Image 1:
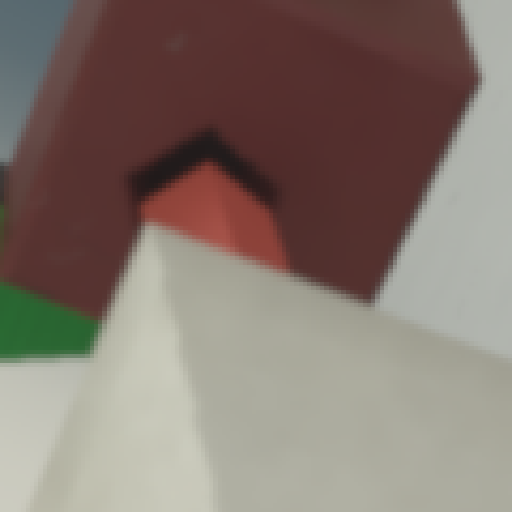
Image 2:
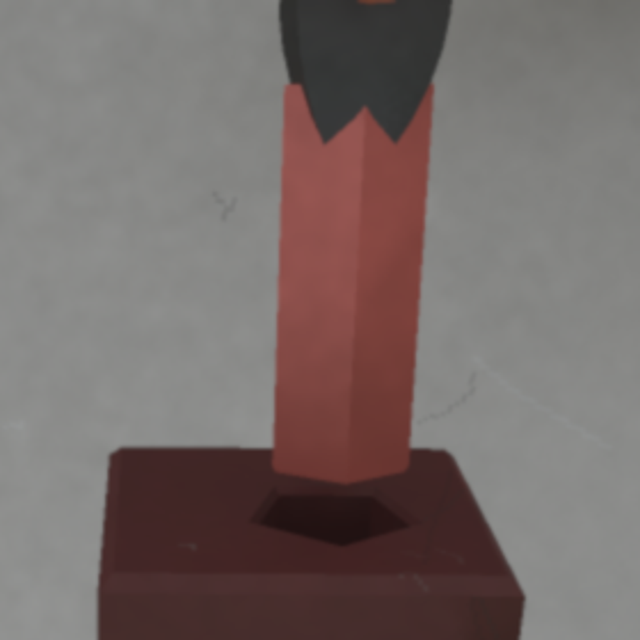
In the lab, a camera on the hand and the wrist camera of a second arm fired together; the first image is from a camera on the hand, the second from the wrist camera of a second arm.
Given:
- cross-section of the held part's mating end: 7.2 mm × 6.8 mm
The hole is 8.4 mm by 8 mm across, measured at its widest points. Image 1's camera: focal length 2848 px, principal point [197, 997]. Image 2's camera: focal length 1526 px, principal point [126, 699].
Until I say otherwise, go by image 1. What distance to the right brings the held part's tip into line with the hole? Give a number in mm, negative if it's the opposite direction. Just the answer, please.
0.0
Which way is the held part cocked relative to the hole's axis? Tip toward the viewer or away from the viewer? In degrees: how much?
Toward, 2°
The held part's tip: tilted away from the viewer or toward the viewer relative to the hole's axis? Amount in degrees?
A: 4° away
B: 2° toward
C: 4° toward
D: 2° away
B
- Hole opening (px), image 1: [202, 209]
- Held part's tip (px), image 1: [202, 227]
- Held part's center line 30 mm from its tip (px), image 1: [266, 461]
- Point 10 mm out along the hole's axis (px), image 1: [205, 272]
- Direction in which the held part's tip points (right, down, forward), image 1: [-0.10, -0.58, 0.81]
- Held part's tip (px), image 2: [337, 466]
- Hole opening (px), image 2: [332, 512]
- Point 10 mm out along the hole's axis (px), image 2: [345, 327]
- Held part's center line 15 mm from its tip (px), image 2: [352, 169]
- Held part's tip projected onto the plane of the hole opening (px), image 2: [334, 512]
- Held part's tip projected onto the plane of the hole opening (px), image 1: [201, 211]
